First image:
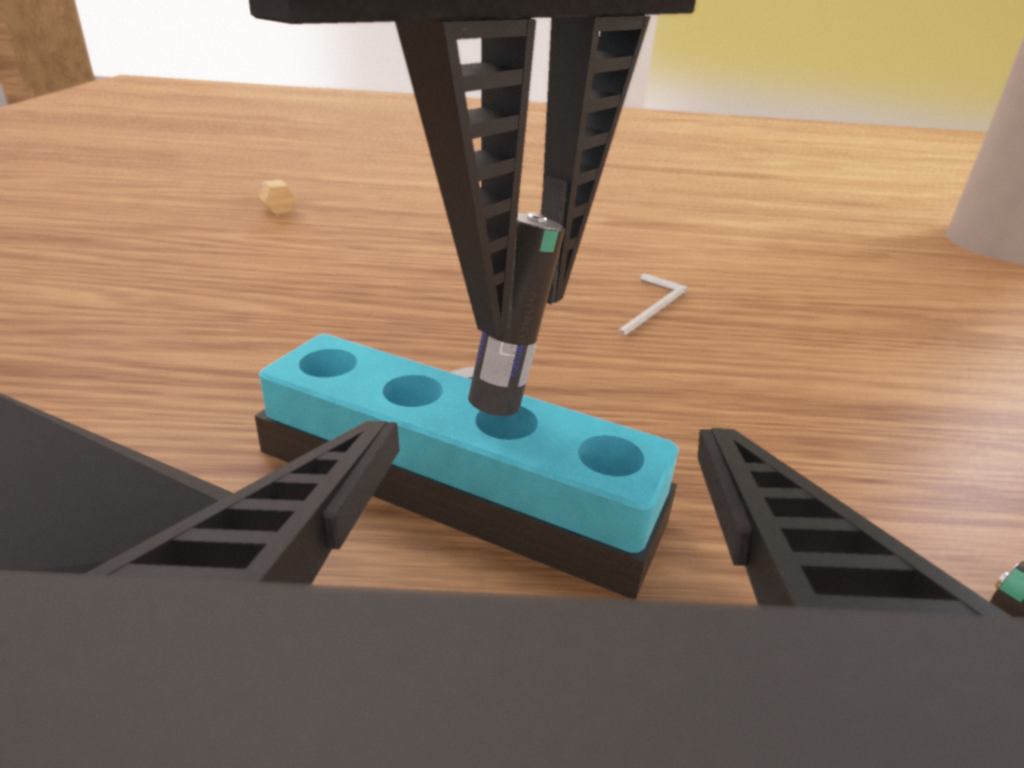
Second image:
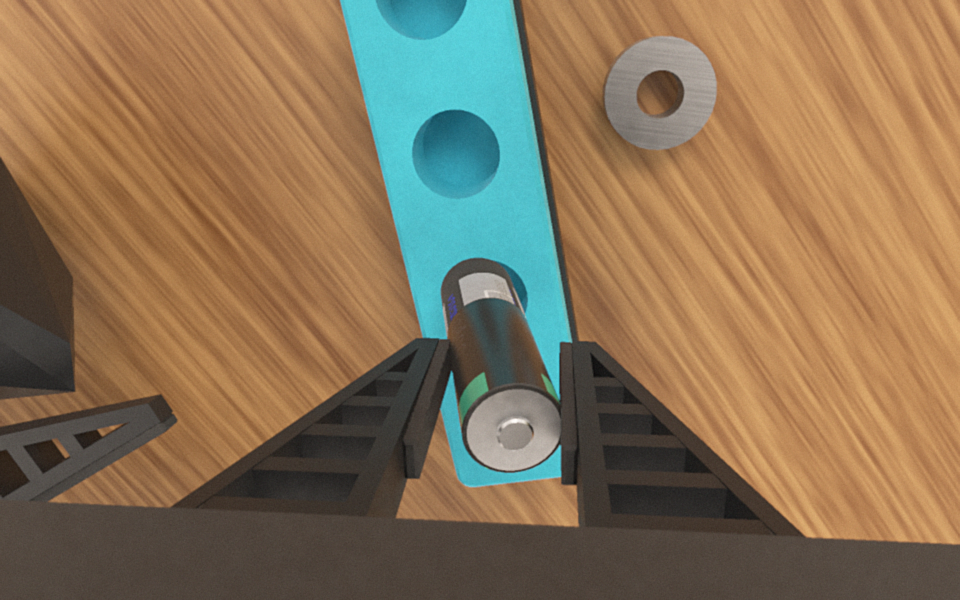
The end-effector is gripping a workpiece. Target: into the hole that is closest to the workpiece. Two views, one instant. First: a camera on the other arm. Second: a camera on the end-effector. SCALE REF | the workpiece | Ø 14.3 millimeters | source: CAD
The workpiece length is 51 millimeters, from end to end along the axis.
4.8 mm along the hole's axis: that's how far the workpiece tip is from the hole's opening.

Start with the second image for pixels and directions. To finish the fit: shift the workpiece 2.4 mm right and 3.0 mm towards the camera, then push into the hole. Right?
Not yet. That move goes the wrong way. Tilt the workpiece's tail end 12 deg left, pivoting on its leading end. Shift the workpiece 2.4 mm right and 3.0 mm away from the camera. Then guide it straight in.
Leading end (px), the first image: (493, 403)
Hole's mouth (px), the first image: (506, 420)
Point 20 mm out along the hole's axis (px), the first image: (510, 357)
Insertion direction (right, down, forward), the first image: [-0.06, 0.84, 0.53]
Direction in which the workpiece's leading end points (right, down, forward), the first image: [-0.22, 0.89, 0.41]
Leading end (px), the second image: (476, 290)
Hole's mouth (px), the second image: (486, 299)
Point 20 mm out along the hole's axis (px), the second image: (476, 337)
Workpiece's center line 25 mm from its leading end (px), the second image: (491, 347)
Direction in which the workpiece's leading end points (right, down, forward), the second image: [-0.10, -0.39, 0.92]
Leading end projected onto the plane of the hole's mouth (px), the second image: (478, 282)
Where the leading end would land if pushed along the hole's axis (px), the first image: (492, 418)
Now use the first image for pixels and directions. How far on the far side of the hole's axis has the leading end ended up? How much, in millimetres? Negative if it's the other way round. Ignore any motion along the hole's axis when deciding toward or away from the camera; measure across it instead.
+0.8
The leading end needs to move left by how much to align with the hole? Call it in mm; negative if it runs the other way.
-3.8
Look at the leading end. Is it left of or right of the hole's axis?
Left
